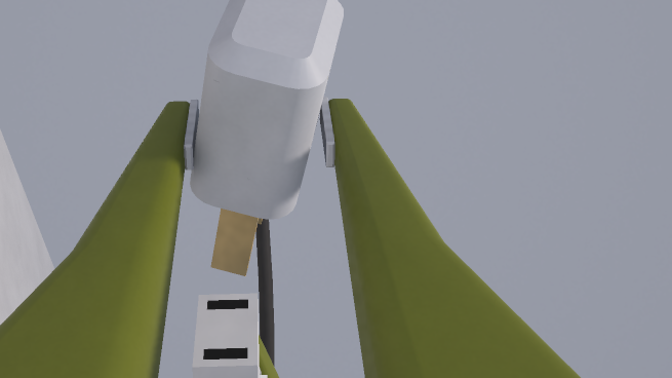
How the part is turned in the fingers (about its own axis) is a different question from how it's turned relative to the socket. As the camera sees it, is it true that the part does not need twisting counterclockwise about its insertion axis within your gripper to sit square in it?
No
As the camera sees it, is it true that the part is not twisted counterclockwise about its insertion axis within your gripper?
Yes
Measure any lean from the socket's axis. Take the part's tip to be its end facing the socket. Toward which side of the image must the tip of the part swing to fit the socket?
Right
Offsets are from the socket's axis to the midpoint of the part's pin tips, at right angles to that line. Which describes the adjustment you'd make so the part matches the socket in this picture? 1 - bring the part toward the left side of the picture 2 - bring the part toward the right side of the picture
1
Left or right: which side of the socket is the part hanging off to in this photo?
right
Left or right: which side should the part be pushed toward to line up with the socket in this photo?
left
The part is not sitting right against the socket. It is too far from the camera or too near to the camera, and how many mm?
Too far from the camera, by 11.7 mm.
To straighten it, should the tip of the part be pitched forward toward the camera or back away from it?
The tip should be pitched forward toward the camera.
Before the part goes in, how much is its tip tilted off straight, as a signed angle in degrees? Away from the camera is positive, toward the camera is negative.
+14°
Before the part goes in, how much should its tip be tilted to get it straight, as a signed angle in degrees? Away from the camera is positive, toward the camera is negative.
-14°
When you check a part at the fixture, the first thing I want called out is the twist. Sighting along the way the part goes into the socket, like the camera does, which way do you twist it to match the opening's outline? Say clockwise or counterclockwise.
counterclockwise
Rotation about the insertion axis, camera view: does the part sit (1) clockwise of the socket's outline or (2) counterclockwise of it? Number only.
1
